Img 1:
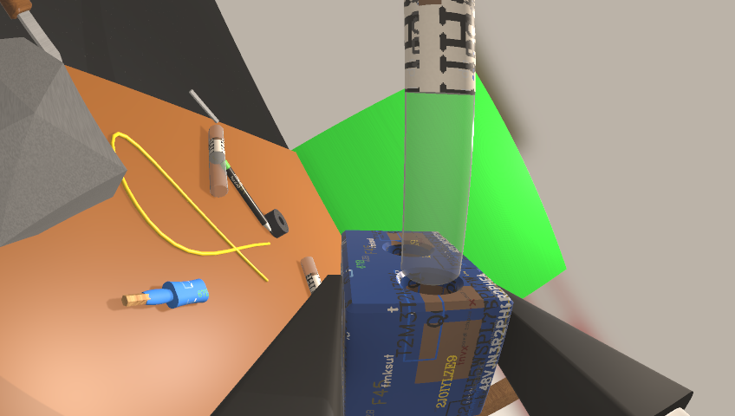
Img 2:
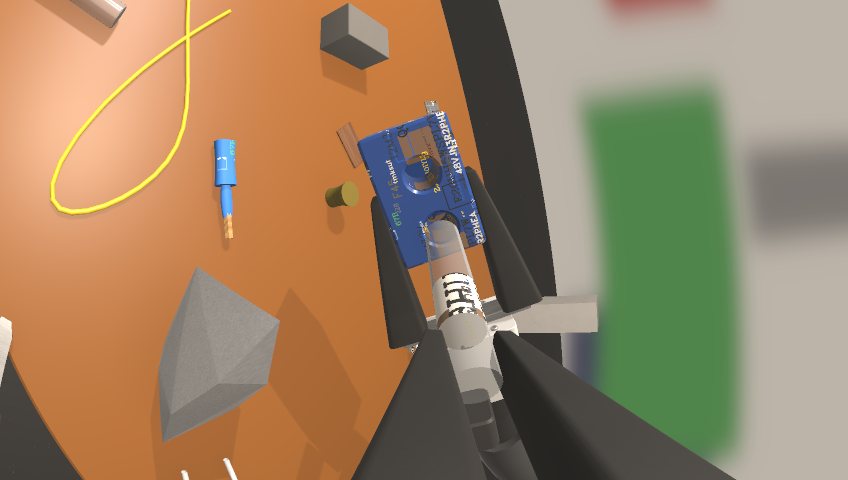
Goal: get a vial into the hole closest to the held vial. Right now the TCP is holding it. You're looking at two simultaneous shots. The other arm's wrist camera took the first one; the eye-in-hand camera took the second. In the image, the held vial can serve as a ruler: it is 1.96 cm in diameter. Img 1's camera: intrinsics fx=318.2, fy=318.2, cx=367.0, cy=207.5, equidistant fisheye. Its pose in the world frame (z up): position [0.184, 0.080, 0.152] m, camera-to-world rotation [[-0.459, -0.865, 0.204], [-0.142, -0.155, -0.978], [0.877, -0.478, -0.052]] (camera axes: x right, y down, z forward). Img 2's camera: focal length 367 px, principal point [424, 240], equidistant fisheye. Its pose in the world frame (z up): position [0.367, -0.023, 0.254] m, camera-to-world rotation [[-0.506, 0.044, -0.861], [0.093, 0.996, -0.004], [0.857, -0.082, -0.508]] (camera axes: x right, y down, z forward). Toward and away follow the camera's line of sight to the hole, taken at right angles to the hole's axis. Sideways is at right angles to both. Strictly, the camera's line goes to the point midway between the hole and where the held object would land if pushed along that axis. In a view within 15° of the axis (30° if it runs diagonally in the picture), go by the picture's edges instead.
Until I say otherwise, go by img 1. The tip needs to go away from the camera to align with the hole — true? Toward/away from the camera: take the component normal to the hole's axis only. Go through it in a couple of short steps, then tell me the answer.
Img 1: tip at [430, 270], hole at [430, 279]
Img 2: tip at [441, 234], hole at [441, 229]
Let g be the gap along the axis, d the offset away from img 1's camera, and s the offset to the right in img 1
s ≈ -0.2 mm
In img 1 it looks 3.0 mm out along the axis: 0.92 g + 0.39 d = 3.0
In img 2 it looks 3.1 mm out along the axis: 0.32 g - 0.88 d + 0.35 s = 3.1
Solving: g = 4.1 mm, d = -2.1 mm
=> yes

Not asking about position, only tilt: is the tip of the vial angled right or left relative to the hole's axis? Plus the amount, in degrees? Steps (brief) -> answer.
Tip at [430, 270]
50 mm back along its center line: [439, 112]
If it were straight, that would be at [442, 113]
The difference has a component of 3.2 px left
At about 3.41 px/mm, that's 3.2 / 3.41 = 0.9 mm
Its back end leans asin(0.9 / 50) = 1° that way, so its tip points right
=> right, 1°

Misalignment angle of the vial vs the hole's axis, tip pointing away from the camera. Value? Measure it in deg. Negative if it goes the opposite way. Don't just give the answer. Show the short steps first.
If it were straight, the vial would be seen about 69° from end-on
It's seen about 60° from end-on
Its back end leans 69 - 60 = 9° toward the camera, so its tip points away from the camera
=> +9

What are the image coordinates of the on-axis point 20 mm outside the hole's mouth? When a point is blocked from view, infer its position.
[436, 222]

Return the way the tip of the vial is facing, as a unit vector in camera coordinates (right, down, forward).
[0.01, 0.94, 0.33]

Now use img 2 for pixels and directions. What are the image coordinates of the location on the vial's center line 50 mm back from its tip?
[452, 283]

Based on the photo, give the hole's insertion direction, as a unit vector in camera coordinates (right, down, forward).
[-0.08, -0.32, 0.94]

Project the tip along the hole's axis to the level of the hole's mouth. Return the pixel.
[440, 232]

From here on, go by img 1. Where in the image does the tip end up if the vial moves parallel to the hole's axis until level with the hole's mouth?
[429, 282]

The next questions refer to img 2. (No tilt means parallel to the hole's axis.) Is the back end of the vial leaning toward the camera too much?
No
